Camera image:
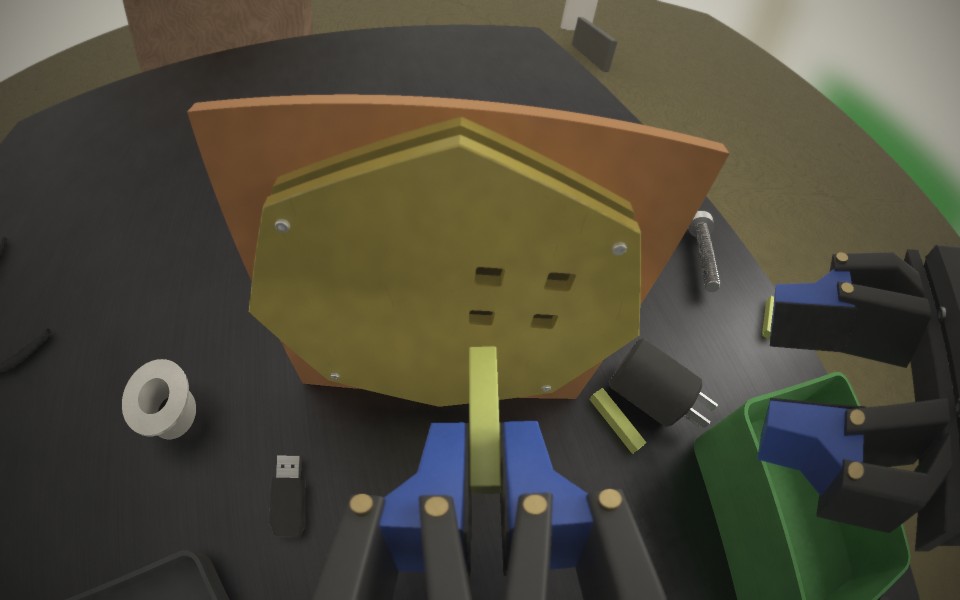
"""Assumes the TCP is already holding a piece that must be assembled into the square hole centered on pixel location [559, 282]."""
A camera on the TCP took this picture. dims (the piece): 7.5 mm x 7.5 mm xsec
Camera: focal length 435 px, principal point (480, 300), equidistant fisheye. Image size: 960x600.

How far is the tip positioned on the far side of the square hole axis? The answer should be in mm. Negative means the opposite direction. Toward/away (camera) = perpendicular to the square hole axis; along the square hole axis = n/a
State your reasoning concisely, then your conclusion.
Tip at (482, 353), square hole at (559, 282)
Gap along the axis ≈ 21.2 mm
Pushed straight in, it lands at (482, 295)
Its miss has a component of 7.2 px to the far side
Scale that way ≈ 1.99 px/mm
Offset = 7.2 / 1.99 = 3.6 mm
Answer: 3.6

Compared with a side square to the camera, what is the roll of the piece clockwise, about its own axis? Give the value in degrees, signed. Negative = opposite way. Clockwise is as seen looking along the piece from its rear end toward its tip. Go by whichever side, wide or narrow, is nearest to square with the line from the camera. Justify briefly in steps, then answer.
Across its tip, its midline runs from (469, 353) to (496, 353)
Square to the camera, that would run from (469, 353) to (496, 353)
So it's rolled about 0°
Answer: 0

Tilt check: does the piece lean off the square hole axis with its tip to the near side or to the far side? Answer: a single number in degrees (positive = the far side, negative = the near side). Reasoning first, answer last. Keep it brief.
If it were straight, the piece would be seen about 60° from end-on
It's seen about 57° from end-on
Its rear end leans 60 - 57 = 3° to the near side, so its tip points to the far side
Answer: 3

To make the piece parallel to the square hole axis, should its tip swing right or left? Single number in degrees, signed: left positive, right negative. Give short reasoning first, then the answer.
Tip at (482, 353)
30 mm back along its center line: (484, 452)
If it were straight, that would be at (483, 454)
The difference has a component of 2.3 px right
At about 3.94 px/mm, that's 2.3 / 3.94 = 0.6 mm
Its rear end leans asin(0.6 / 30) = 1° that way, so its tip points left
Answer: -1

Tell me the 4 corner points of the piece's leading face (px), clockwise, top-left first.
(469, 346), (496, 346), (495, 360), (470, 361)

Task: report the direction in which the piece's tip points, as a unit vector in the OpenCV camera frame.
[-0.01, -0.76, 0.65]

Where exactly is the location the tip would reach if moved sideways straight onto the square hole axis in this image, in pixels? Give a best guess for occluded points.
(567, 341)
